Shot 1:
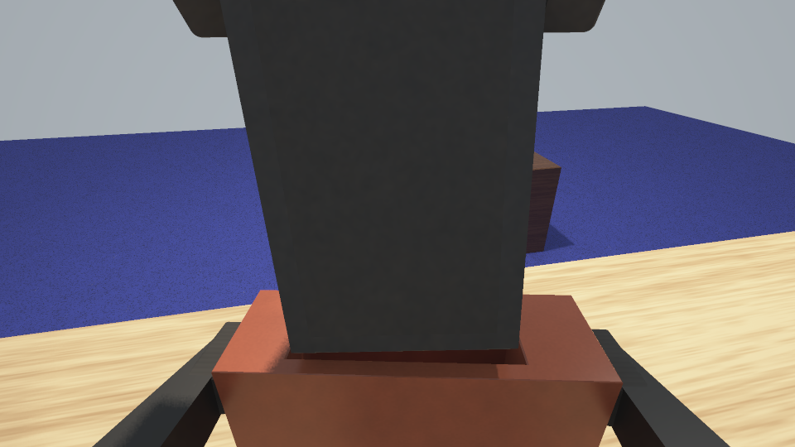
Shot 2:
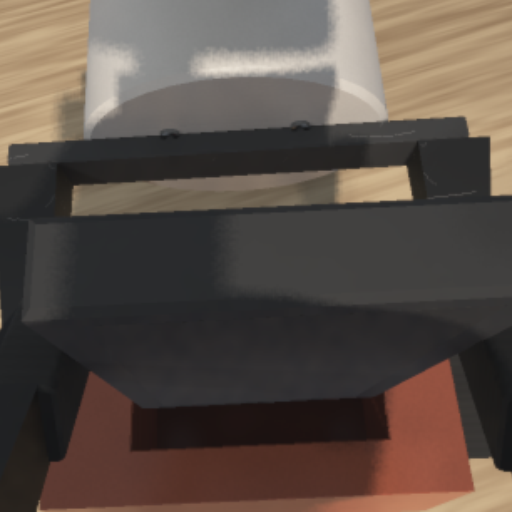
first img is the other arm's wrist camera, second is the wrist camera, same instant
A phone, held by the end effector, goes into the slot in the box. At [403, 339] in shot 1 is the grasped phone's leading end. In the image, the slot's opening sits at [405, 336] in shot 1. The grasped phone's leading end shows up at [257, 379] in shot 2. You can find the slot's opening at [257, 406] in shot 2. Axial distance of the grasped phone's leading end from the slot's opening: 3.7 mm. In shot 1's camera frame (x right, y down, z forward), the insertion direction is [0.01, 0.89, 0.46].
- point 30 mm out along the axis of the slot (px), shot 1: [405, 228]
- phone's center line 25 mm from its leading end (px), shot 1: [397, 240]
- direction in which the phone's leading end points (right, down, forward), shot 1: [0.06, 0.93, 0.37]
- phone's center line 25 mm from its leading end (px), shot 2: [261, 365]
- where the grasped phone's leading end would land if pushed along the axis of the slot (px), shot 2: [257, 382]
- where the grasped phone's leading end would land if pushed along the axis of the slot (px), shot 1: [403, 351]
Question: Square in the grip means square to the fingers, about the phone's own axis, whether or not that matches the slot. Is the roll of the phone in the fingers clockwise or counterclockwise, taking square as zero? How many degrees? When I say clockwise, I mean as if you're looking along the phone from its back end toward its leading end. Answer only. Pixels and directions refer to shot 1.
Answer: 4 deg counterclockwise
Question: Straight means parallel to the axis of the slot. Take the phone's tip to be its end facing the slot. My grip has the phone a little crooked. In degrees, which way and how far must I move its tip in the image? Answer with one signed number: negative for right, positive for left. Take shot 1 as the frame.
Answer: 3°
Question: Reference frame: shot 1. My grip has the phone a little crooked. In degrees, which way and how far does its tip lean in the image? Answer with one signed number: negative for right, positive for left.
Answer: -3°
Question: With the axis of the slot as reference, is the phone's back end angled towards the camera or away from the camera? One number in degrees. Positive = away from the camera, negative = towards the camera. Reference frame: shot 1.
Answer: 6
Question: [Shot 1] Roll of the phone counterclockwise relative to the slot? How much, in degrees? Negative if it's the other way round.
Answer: 0
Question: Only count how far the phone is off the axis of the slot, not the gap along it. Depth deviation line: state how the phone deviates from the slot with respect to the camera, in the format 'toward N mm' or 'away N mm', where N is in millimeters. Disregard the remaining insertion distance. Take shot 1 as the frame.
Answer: toward 4.7 mm
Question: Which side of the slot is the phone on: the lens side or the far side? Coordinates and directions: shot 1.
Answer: the lens side
